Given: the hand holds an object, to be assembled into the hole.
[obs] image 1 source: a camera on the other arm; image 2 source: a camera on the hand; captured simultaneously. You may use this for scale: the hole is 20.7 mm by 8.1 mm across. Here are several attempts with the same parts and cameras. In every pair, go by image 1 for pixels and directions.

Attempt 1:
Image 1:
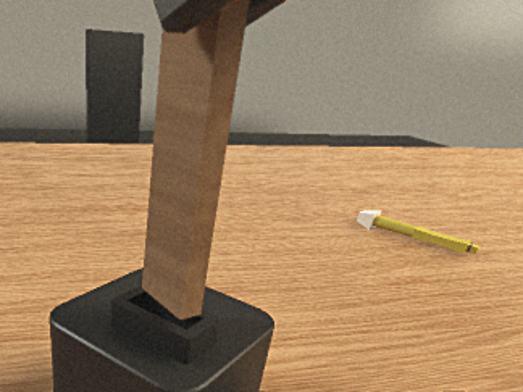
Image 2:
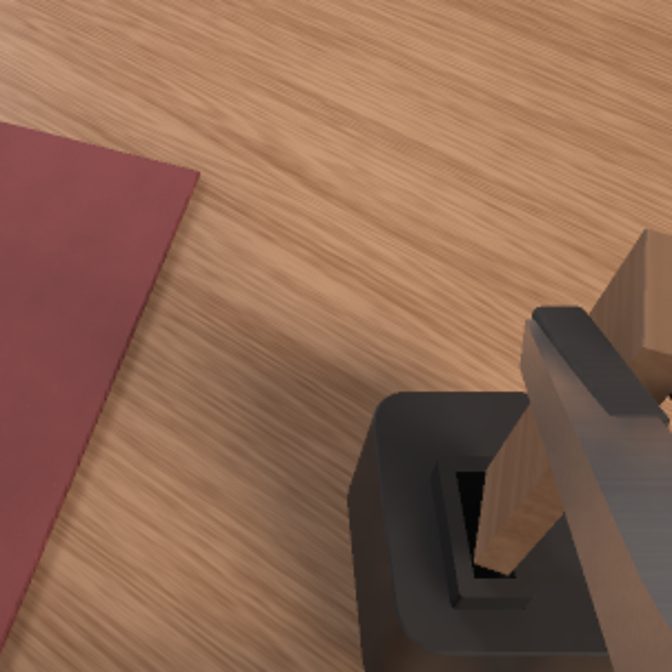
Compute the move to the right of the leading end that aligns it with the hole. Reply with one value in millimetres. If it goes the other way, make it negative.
-1

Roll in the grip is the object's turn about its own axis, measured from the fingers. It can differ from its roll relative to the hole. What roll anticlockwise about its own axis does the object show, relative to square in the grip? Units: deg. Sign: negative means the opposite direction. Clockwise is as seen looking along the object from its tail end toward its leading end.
-18.5

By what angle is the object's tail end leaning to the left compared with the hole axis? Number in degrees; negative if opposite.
-0.9

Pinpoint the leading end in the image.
[169, 301]

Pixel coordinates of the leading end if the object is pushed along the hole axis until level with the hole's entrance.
[169, 306]

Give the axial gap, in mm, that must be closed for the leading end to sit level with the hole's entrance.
2 mm

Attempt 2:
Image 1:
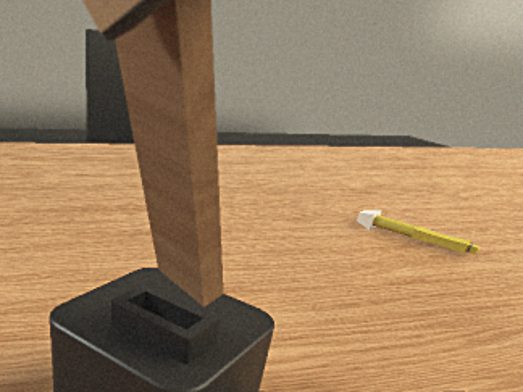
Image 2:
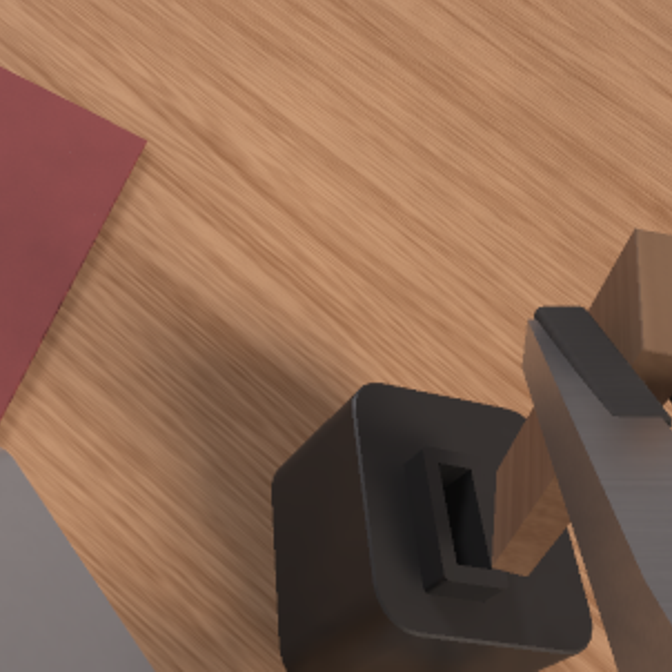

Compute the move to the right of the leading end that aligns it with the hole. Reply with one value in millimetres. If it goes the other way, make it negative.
-6

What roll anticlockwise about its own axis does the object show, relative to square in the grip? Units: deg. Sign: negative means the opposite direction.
-14.4

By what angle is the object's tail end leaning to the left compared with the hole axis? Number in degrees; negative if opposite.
+10.1

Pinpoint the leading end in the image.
[189, 281]

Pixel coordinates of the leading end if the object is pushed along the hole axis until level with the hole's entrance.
[186, 309]

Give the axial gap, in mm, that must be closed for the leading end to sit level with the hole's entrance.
9 mm

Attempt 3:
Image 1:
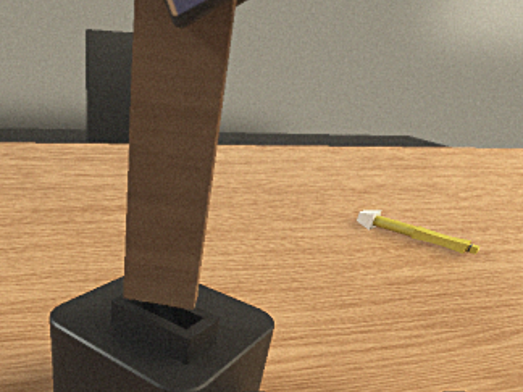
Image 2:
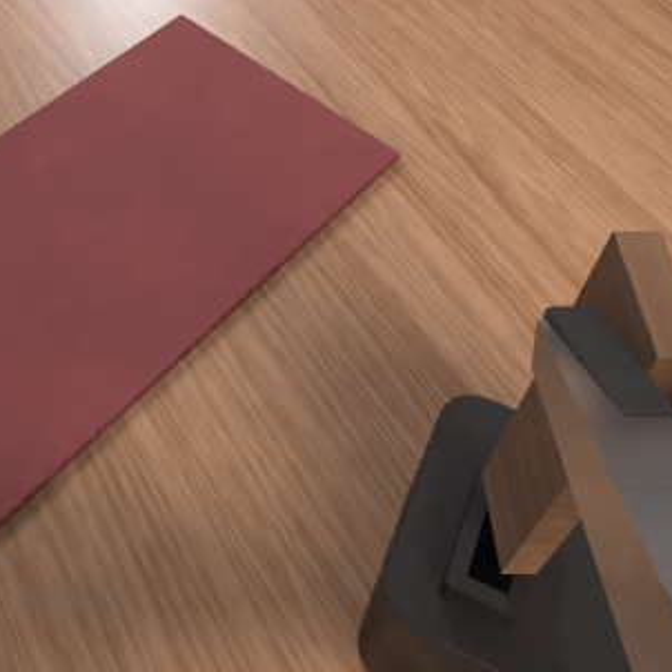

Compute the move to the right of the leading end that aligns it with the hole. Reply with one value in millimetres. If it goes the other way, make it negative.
+1

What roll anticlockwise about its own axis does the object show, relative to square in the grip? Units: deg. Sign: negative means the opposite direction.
0.0

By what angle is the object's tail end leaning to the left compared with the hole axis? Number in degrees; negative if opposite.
0.0

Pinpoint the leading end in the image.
[160, 298]

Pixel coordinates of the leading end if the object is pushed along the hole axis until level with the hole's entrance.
[159, 306]

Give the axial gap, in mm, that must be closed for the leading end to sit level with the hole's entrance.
3 mm

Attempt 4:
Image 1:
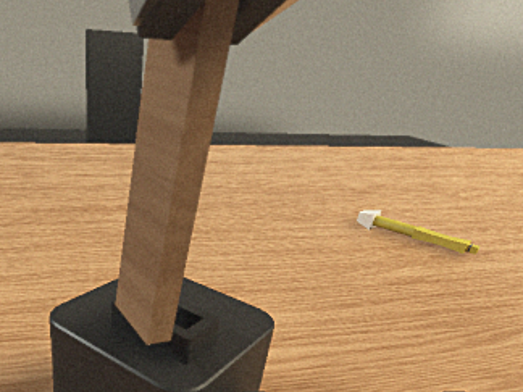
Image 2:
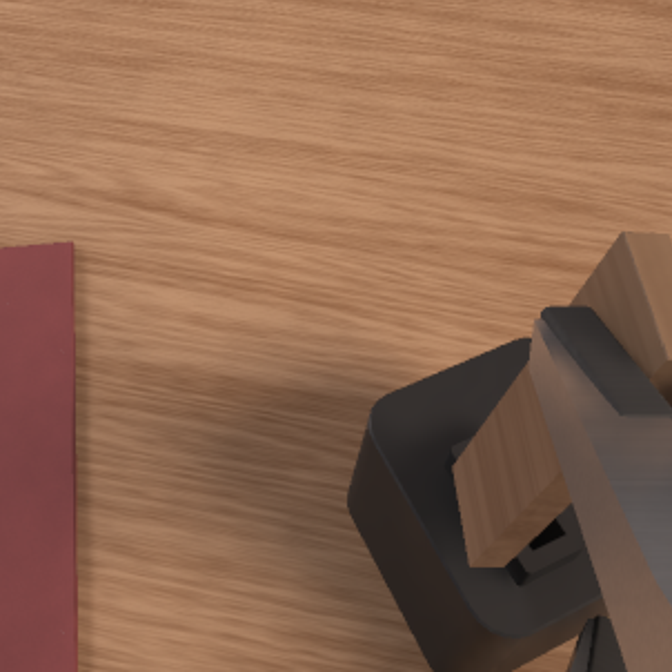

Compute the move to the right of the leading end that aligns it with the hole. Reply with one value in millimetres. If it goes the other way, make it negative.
+6

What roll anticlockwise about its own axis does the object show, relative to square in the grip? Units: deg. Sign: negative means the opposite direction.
0.0

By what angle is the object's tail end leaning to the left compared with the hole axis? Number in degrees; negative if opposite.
-4.7

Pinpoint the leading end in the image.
[141, 322]

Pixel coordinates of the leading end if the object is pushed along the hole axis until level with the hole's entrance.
[141, 324]

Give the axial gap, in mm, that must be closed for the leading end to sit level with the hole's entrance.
1 mm

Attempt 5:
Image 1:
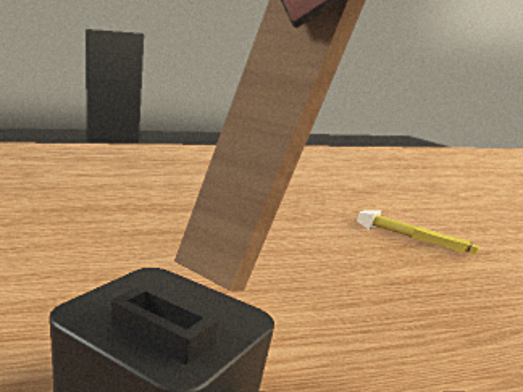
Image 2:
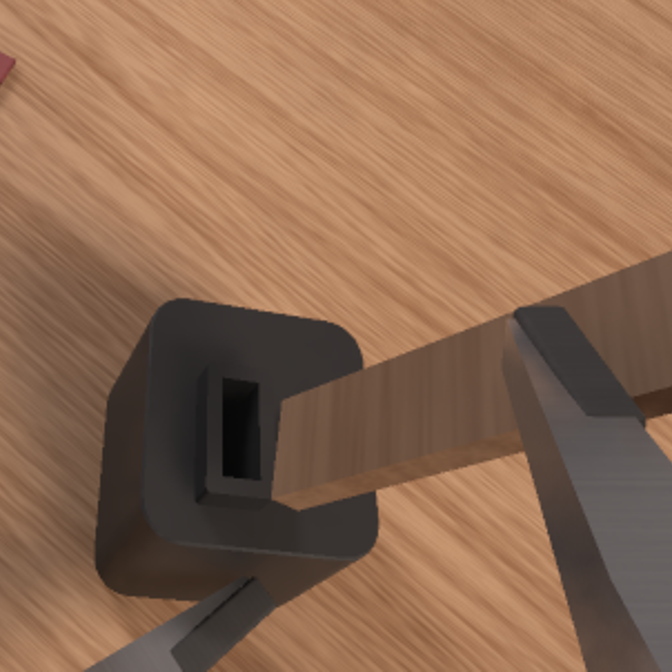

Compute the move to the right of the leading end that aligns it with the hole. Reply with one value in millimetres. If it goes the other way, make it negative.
-10

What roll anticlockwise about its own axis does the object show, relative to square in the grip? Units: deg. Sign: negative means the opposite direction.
-11.0

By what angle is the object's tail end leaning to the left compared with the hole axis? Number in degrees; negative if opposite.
-13.7

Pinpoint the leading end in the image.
[207, 276]

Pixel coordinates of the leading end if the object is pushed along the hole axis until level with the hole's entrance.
[202, 313]

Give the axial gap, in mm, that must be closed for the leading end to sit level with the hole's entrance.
11 mm

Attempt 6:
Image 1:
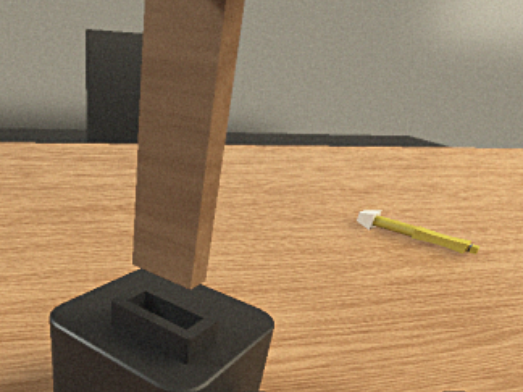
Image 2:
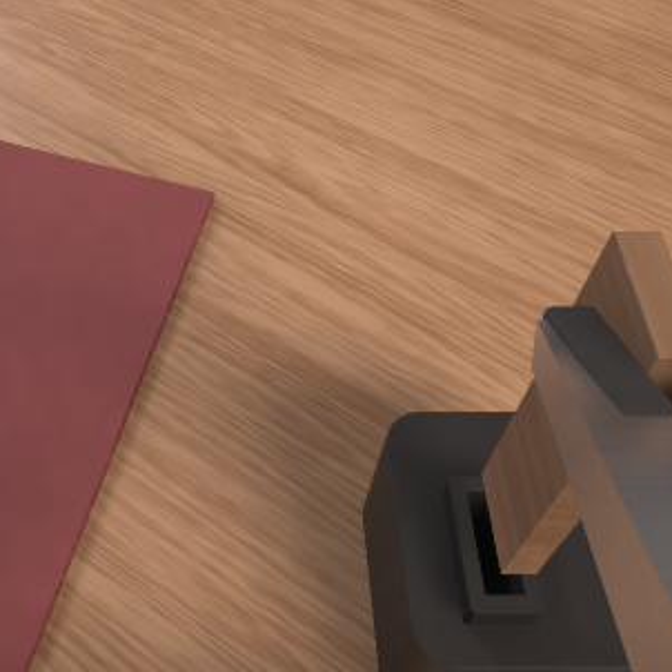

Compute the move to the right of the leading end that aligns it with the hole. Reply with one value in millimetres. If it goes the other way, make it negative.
0

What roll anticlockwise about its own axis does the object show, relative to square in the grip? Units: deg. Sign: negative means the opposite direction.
0.0

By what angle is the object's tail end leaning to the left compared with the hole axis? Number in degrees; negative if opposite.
0.0

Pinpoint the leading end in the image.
[168, 273]

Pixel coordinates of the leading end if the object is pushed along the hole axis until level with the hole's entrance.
[164, 309]

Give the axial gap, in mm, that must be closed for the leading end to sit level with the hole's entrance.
11 mm
